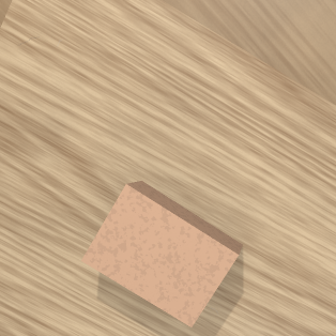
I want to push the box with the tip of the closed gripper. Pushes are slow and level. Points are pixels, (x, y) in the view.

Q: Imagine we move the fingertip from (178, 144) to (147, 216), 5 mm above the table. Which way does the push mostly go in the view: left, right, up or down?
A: down

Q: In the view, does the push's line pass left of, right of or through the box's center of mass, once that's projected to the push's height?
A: Left of it

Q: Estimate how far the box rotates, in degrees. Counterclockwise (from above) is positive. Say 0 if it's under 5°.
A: 32
